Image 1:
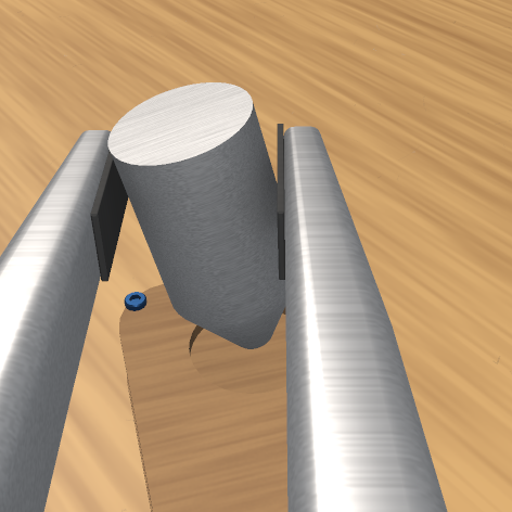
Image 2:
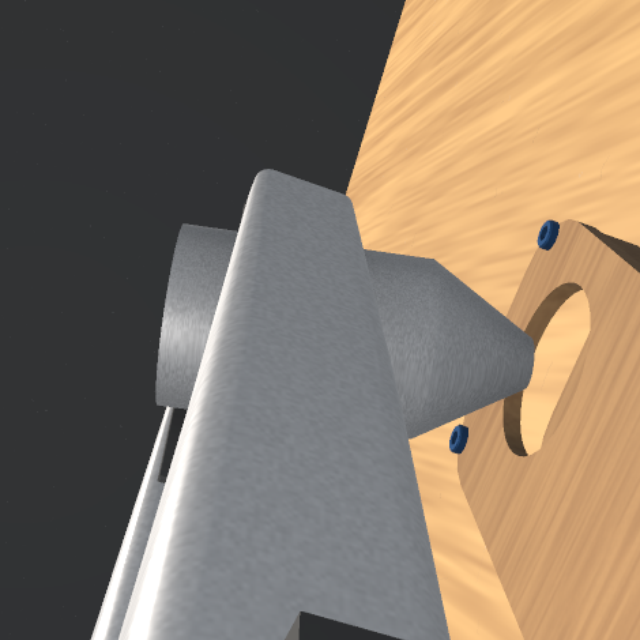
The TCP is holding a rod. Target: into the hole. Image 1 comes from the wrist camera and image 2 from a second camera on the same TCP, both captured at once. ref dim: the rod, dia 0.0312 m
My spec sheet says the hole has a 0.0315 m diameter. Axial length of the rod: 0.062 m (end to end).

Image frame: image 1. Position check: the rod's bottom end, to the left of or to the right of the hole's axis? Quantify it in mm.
0.4 mm right
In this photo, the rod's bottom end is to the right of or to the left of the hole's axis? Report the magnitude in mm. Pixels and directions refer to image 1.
0.4 mm right
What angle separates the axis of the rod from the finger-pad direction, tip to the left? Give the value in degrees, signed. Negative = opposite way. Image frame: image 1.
-13
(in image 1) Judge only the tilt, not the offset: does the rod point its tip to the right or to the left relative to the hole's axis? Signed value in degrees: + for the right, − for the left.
12
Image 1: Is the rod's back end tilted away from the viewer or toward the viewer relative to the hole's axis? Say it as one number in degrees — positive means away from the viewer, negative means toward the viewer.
1
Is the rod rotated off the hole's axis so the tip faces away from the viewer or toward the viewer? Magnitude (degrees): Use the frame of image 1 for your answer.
1° toward
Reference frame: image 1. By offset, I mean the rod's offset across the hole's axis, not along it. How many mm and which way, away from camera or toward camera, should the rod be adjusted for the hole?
0.9 mm away from the camera.
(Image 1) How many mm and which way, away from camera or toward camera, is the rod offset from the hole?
0.9 mm toward the camera.
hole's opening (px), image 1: (253, 343)
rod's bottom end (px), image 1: (254, 335)
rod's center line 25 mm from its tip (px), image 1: (227, 256)
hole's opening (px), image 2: (544, 368)
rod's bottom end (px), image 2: (527, 363)
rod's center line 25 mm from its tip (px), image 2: (384, 343)
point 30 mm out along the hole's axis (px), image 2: (384, 315)
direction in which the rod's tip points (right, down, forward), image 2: [0.99, 0.14, 0.04]
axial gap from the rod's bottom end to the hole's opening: 3.5 mm
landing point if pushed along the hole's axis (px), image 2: (545, 369)
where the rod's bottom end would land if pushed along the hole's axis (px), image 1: (255, 345)
